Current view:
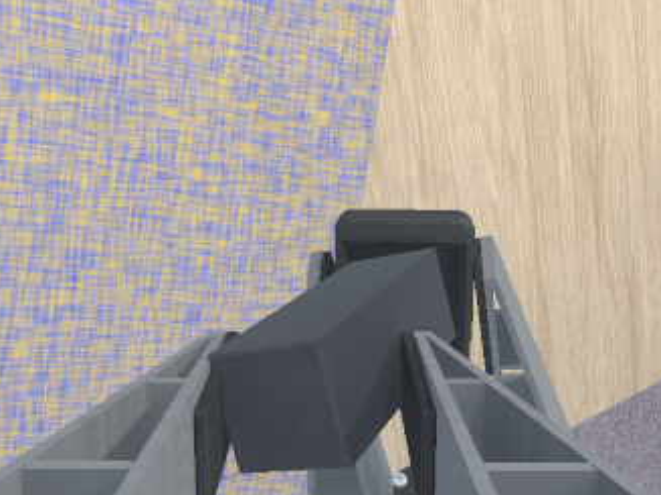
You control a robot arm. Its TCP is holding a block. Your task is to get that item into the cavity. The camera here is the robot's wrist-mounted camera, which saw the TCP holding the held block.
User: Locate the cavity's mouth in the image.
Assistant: [402, 302]

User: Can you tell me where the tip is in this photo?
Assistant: [403, 297]

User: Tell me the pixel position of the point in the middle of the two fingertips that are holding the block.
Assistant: [319, 371]

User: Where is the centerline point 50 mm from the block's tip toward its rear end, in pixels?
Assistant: [296, 393]

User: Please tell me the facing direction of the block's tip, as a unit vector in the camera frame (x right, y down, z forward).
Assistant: [0.40, -0.20, 0.90]

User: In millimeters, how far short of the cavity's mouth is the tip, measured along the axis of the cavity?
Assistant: 3.9 mm

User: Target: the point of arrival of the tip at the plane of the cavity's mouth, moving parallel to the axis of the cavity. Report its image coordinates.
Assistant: [403, 292]

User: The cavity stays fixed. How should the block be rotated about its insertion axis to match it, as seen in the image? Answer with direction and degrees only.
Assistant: clockwise 15.0 degrees

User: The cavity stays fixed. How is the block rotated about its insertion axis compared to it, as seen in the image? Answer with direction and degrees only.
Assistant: counterclockwise 15.0 degrees

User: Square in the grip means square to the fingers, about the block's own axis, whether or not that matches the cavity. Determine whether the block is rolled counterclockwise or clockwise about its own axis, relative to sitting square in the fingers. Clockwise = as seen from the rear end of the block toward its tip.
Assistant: Counterclockwise

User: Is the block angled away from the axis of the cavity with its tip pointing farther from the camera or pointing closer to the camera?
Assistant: Closer

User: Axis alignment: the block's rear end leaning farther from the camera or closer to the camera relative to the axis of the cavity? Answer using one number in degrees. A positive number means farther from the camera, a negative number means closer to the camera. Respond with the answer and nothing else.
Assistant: 1.7

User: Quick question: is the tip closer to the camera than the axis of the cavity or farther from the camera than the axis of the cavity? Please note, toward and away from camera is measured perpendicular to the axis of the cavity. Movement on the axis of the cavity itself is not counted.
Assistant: Closer

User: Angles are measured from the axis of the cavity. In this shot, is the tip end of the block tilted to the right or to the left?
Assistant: It's tilted to the right.

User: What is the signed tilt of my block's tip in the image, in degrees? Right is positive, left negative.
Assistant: 17.3°
